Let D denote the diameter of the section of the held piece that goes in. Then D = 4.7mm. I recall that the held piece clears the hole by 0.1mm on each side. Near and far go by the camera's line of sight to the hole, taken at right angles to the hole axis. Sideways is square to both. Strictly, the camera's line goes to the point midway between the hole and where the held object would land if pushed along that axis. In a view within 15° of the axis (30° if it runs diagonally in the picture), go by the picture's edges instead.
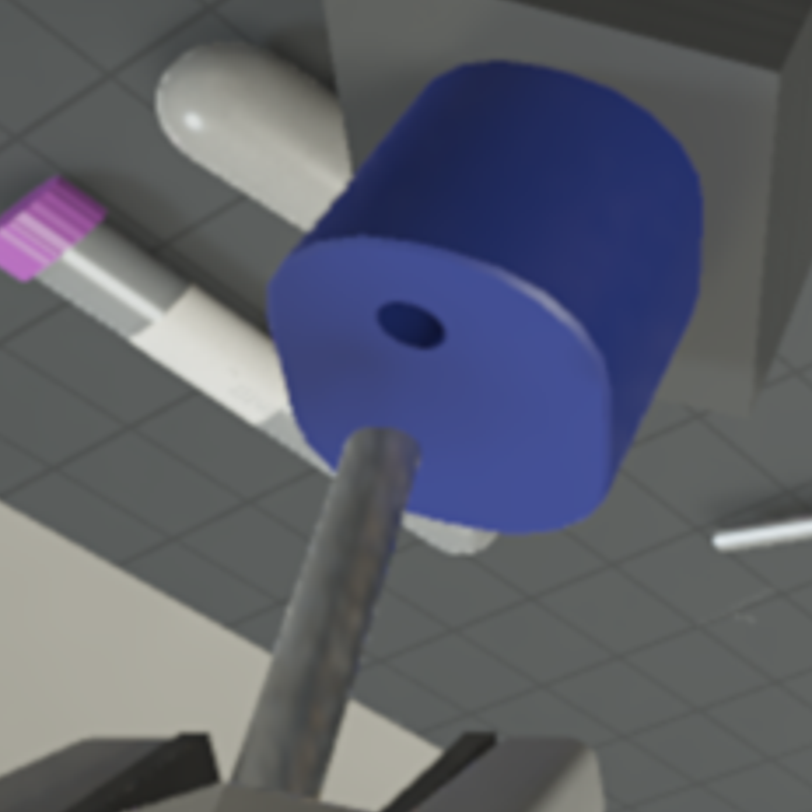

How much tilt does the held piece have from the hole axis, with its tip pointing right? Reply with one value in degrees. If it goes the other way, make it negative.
-9.9
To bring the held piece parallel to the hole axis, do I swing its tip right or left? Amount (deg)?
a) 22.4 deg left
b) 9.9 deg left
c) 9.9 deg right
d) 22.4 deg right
c
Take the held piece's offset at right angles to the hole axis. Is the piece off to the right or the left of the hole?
It's off to the right.
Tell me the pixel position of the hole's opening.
(411, 325)
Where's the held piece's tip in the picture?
(384, 449)
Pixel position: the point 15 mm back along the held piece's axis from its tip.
(331, 615)
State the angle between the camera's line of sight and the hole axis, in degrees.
51.1
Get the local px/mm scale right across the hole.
15.0
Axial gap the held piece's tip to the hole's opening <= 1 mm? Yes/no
no
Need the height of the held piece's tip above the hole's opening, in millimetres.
10.9
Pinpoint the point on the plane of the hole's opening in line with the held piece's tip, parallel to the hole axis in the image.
(450, 346)
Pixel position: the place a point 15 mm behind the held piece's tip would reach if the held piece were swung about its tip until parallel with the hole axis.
(276, 617)
